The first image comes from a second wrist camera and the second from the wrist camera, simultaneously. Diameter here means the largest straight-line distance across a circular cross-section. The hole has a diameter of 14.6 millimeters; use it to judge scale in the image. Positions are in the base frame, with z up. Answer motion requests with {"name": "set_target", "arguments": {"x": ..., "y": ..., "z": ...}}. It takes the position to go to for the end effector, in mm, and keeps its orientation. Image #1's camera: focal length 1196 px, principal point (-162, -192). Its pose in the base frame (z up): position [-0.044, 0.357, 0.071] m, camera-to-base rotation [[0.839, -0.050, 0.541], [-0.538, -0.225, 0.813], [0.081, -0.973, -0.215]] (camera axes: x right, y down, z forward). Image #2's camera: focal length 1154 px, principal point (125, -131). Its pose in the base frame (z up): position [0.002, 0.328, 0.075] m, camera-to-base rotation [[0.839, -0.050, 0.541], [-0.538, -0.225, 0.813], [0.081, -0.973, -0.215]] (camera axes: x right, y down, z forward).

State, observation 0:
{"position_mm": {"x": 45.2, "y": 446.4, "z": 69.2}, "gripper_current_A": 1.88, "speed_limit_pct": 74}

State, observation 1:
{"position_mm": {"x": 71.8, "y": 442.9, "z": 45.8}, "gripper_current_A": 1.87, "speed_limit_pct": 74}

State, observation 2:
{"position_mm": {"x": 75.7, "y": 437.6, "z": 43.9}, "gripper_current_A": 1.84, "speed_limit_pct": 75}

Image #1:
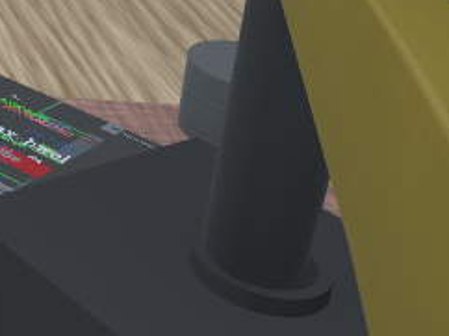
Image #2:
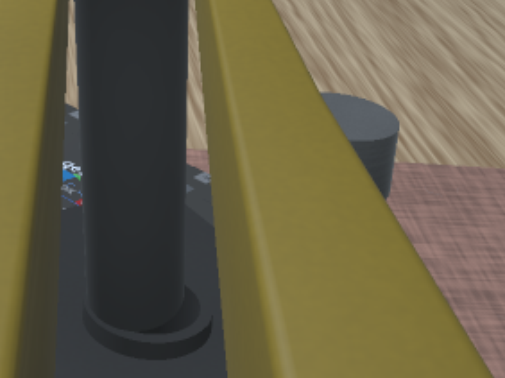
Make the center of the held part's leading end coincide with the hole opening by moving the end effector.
{"name": "set_target", "arguments": {"x": 78.3, "y": 438.0, "z": 42.2}}

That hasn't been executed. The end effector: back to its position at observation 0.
{"name": "set_target", "arguments": {"x": 45.2, "y": 446.4, "z": 69.2}}

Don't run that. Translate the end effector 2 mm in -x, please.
{"name": "set_target", "arguments": {"x": 73.7, "y": 437.6, "z": 43.9}}
